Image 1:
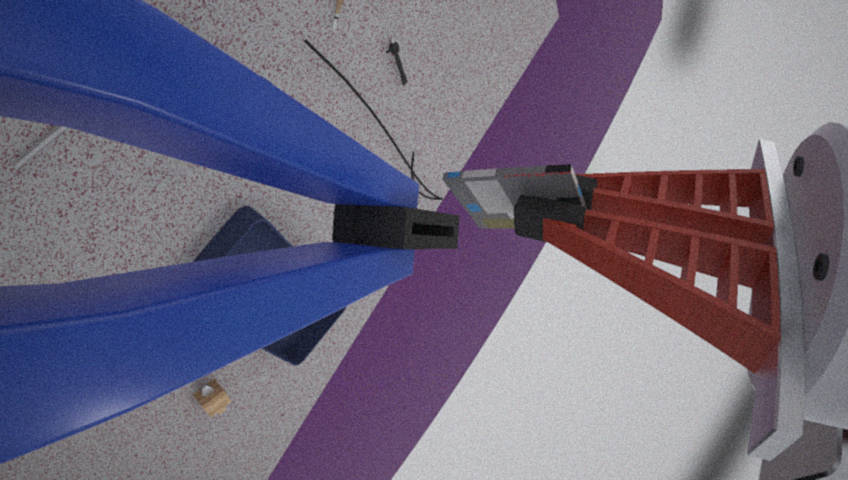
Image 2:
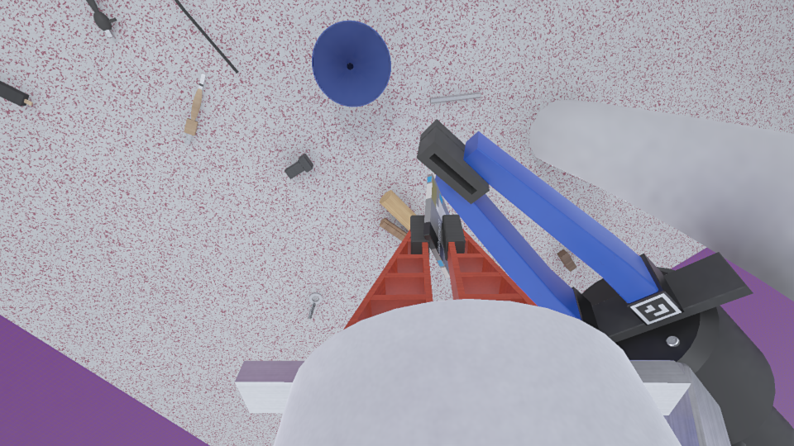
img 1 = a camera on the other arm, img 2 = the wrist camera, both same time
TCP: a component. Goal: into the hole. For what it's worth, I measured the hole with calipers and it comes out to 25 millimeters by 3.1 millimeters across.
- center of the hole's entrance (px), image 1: [434, 230]
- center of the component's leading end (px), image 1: [462, 202]
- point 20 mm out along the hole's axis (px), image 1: [505, 235]
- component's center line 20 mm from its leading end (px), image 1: [534, 200]
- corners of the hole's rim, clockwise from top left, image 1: [412, 222], [454, 226], [453, 237], [411, 234]
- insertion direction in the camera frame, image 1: [-0.88, -0.08, 0.47]
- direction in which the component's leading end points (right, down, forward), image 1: [-0.84, -0.01, 0.55]
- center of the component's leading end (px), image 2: [439, 196]
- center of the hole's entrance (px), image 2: [453, 174]
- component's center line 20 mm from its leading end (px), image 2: [438, 232]
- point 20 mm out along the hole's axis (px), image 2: [453, 203]
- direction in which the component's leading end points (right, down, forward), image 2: [0.10, -0.71, 0.70]
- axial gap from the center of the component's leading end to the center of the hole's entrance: 7.7 mm
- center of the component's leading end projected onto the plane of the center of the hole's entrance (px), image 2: [440, 186]
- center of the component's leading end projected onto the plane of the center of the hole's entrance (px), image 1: [436, 201]

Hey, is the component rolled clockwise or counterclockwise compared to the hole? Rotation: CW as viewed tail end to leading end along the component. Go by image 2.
clockwise

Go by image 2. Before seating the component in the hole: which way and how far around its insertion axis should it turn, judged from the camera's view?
counterclockwise 28°

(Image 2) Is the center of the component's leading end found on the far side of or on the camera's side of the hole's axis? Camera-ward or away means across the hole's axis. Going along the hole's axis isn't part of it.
far side

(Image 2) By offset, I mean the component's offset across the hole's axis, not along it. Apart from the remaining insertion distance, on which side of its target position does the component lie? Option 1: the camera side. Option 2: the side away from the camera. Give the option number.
2

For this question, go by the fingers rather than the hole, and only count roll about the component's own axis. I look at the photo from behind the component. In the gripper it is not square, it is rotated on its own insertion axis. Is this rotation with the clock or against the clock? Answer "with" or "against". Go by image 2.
against

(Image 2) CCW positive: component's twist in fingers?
+21°

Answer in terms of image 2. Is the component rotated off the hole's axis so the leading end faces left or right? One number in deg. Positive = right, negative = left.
-1

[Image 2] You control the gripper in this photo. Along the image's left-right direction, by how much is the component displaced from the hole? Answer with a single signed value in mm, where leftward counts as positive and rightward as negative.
+5.3 mm

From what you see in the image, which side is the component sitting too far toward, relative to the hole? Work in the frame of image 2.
The left

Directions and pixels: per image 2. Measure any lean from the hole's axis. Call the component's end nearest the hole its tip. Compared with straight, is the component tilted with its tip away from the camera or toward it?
It's tilted with its tip toward the camera.

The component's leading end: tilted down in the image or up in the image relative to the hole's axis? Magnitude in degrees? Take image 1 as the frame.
4° down

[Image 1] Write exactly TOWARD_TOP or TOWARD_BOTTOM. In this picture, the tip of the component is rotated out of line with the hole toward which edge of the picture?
TOWARD_BOTTOM

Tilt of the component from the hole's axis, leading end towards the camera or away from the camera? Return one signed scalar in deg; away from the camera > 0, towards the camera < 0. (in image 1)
5

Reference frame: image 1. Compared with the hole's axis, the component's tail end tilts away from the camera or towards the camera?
towards
